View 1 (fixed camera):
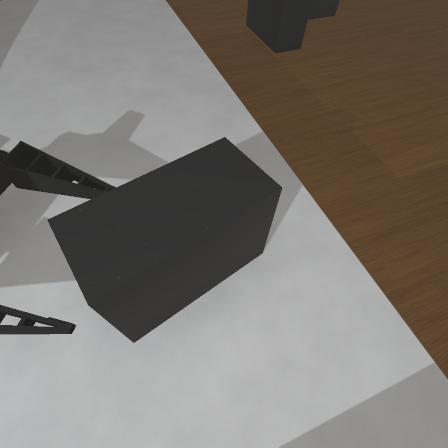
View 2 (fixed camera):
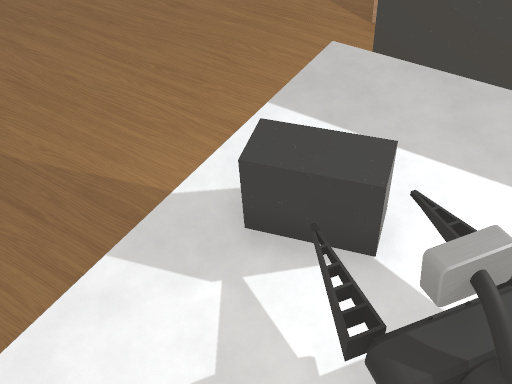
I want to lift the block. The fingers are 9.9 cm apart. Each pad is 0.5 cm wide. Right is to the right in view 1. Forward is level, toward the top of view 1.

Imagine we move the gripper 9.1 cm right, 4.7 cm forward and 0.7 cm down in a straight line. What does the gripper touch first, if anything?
The block
